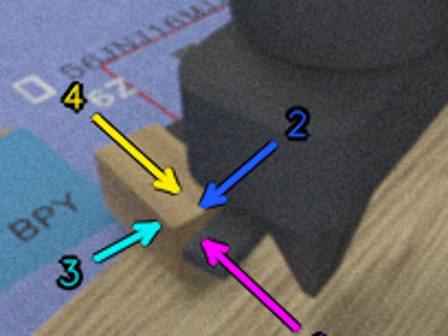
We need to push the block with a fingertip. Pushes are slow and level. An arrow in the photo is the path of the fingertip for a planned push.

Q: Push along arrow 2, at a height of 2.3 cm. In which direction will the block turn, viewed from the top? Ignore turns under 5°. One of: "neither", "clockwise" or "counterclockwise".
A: clockwise
